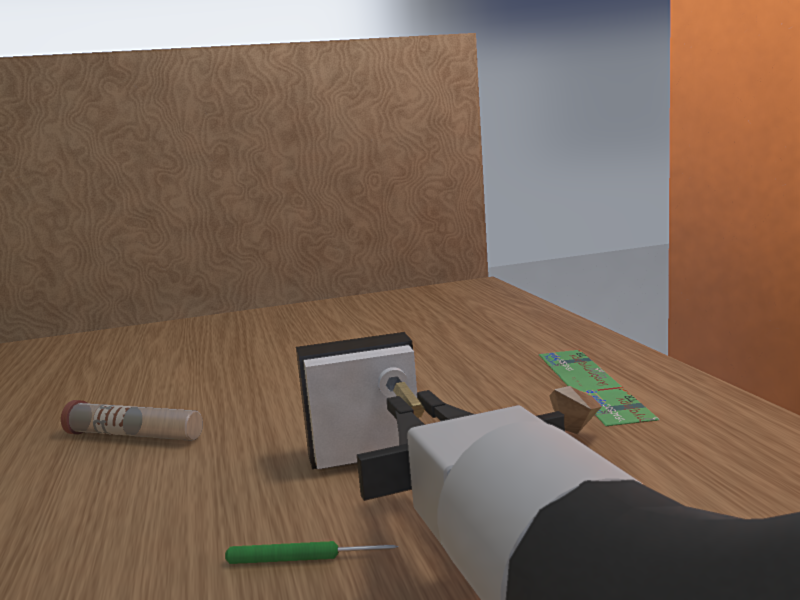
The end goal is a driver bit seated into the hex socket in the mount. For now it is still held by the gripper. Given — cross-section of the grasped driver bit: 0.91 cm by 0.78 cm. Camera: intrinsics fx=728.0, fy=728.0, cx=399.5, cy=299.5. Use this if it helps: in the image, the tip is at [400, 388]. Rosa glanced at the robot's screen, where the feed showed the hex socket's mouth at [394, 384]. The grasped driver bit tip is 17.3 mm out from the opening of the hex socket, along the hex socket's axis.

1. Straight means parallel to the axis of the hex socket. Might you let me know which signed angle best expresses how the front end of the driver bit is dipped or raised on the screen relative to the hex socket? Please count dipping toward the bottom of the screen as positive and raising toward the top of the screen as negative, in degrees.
-2°

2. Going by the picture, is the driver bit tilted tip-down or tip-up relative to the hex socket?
tip-up

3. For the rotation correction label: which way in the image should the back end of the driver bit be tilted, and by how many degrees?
Left, 2°

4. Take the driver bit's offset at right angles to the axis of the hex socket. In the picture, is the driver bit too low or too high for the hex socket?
It's too high in the picture.

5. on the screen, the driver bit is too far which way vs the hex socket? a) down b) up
b

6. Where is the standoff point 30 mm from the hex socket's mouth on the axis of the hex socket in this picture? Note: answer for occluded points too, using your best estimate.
[406, 402]

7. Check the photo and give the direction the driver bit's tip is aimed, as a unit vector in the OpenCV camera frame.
[-0.26, -0.25, 0.93]

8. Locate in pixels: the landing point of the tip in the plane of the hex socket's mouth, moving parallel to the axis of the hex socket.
[393, 378]
